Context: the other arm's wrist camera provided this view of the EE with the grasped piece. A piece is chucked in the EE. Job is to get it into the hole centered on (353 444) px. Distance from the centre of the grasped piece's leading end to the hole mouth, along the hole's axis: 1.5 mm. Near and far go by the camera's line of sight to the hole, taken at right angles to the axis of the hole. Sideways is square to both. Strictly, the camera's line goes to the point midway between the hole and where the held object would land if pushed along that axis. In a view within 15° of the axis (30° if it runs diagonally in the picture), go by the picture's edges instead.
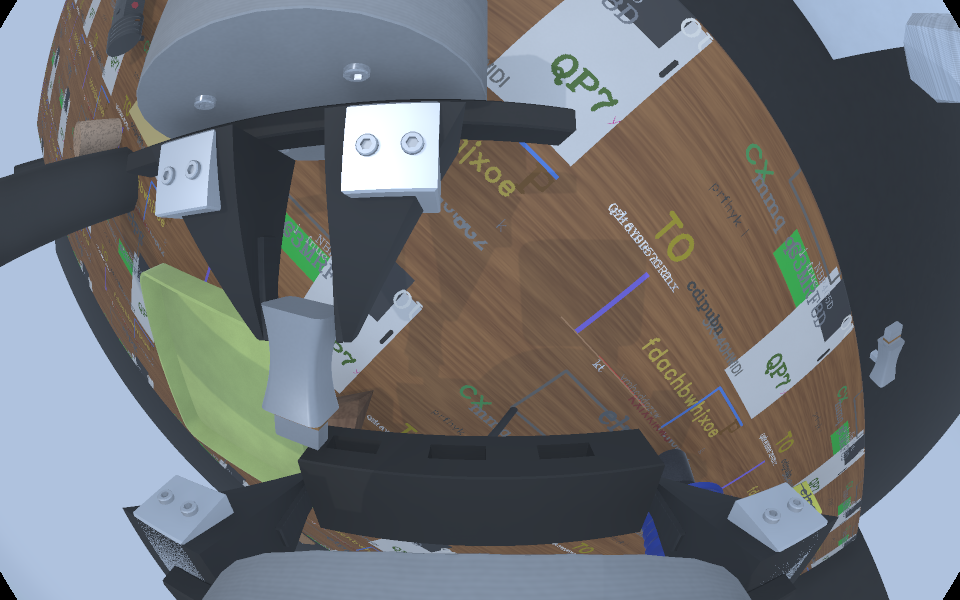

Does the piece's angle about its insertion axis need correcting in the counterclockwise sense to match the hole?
Yes.

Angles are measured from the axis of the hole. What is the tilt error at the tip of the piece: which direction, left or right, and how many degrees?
Left, 10°

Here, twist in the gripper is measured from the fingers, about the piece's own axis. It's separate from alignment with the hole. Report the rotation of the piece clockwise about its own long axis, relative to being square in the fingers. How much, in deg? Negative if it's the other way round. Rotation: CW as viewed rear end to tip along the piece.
9

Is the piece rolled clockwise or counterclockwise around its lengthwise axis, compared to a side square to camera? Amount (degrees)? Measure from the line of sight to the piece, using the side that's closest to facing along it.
Clockwise, 32°
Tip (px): [301, 437]
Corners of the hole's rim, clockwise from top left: [333, 435], [382, 440], [376, 453], [325, 447]
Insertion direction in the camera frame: [-0.01, 0.98, 0.20]
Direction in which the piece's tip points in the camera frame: [-0.19, 0.97, 0.15]
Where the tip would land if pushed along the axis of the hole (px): [302, 442]
